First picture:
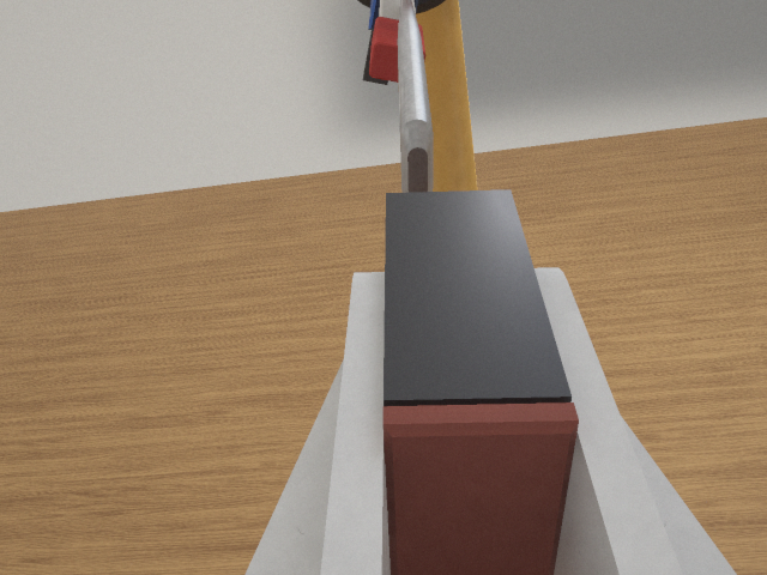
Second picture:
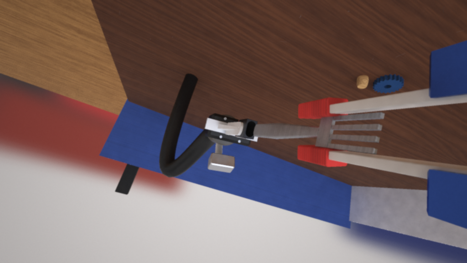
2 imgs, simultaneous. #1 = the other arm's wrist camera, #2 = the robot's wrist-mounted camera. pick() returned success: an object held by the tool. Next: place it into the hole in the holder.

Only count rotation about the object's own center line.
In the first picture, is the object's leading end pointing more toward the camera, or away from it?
toward
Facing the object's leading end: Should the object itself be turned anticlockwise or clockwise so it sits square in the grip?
clockwise
